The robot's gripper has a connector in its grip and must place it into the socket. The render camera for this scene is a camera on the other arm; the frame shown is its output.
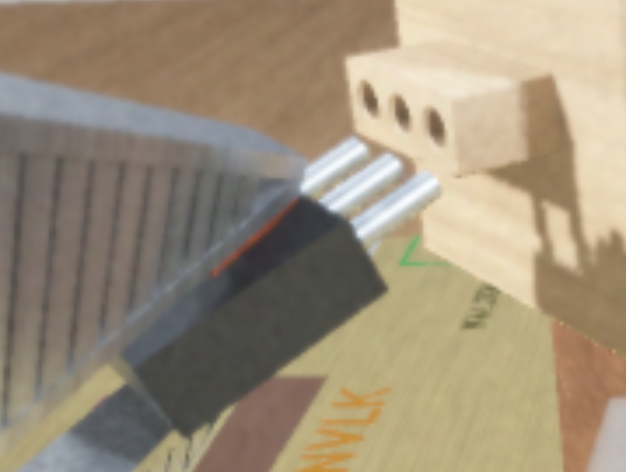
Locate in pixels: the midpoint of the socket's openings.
(399, 115)

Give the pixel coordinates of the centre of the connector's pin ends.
(395, 165)

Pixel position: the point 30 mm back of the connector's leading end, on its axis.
(147, 336)

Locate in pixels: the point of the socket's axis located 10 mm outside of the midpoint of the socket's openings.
(316, 134)

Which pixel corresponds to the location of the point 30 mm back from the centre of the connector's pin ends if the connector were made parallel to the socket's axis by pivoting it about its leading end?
(105, 239)

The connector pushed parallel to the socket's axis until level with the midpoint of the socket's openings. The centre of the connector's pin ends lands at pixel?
(445, 153)

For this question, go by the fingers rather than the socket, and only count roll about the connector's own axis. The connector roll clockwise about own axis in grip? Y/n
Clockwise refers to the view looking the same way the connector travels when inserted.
No

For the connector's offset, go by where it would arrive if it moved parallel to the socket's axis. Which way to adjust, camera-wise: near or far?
Far.

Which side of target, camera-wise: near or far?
Near.

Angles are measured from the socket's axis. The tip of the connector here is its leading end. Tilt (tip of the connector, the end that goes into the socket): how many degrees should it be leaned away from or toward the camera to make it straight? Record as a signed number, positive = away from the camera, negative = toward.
6°

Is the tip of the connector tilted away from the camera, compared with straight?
No

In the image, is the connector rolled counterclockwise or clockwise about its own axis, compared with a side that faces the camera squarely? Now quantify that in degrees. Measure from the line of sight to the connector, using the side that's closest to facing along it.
Clockwise, 26°

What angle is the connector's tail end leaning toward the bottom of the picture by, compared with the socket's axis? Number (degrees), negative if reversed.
20

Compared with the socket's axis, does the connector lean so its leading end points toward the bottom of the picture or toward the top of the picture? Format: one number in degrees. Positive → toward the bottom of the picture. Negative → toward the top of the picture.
-20
